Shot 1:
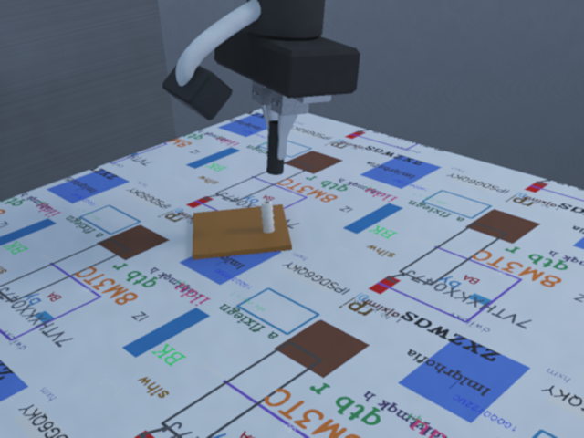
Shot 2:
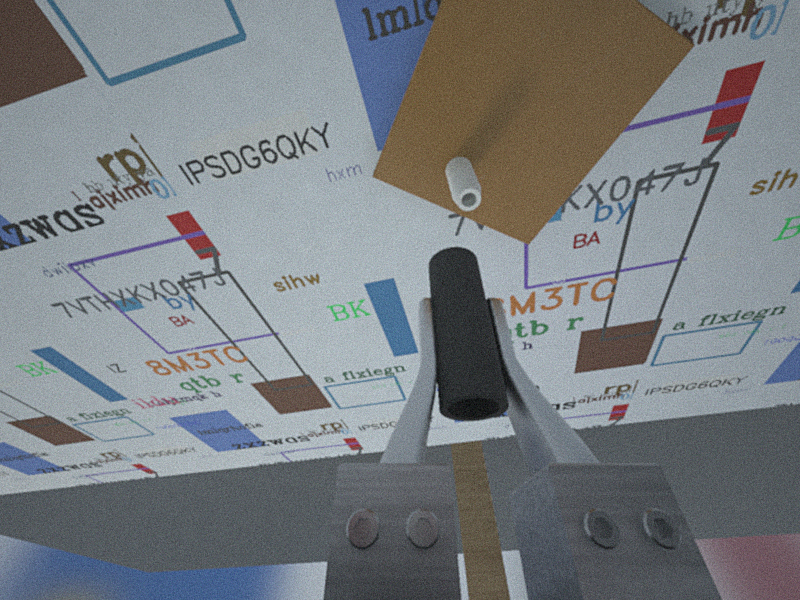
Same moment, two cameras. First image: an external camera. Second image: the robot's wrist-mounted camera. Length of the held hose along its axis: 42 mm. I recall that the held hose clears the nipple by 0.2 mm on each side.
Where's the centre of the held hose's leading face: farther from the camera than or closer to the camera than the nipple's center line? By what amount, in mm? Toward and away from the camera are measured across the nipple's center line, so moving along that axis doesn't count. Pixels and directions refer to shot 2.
farther, 2 mm
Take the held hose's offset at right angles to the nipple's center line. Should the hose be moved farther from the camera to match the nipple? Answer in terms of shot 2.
No
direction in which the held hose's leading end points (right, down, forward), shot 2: [0.00, -0.77, 0.64]
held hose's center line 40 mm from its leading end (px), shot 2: [472, 399]
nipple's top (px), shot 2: [469, 200]
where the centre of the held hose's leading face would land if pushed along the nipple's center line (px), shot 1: [277, 204]
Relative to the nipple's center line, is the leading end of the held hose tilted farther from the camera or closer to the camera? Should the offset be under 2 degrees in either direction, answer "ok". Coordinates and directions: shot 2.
closer
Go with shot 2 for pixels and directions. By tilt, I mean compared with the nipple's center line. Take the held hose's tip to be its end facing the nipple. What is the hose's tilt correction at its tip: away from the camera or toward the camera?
The tip needs 7° away from the camera.
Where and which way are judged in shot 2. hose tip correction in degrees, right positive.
-3
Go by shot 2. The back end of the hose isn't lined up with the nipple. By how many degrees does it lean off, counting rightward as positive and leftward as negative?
-3°
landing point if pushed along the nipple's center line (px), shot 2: [442, 215]
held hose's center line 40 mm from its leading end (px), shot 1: [277, 125]
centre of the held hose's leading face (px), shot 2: [452, 264]
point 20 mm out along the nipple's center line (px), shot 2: [479, 230]
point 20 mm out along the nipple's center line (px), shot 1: [264, 180]
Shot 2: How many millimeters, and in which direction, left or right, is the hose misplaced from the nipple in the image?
10 mm, left
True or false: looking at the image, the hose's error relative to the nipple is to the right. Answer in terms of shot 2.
False
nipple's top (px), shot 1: [266, 202]
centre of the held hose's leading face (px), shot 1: [274, 172]
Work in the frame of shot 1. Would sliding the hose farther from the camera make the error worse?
No
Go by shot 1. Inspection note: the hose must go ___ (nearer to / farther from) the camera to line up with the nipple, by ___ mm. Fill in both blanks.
Farther from, 5 mm
